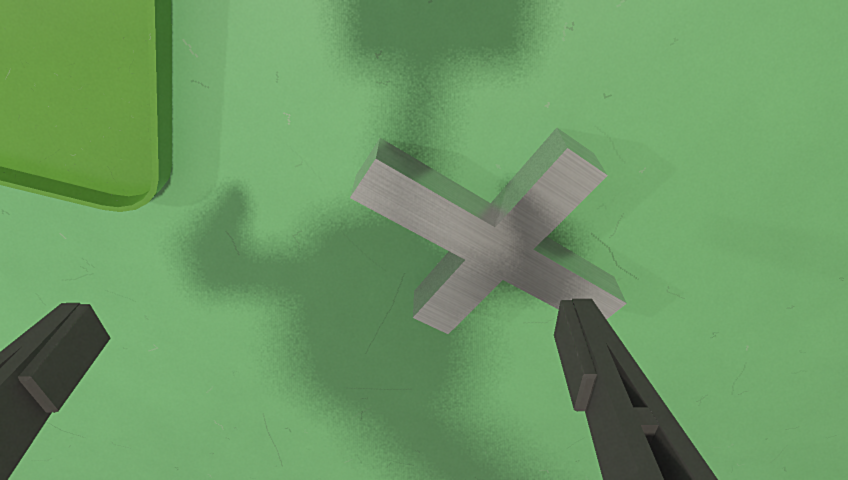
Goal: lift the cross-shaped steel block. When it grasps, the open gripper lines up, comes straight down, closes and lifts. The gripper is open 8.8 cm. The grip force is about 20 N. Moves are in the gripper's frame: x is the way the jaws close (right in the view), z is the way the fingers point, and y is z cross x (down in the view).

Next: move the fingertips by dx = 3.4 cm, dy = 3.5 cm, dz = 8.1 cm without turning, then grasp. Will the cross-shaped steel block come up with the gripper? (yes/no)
yes

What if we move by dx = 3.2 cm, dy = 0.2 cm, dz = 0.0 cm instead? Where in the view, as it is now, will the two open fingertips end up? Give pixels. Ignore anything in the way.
(265, 327) and (721, 324)
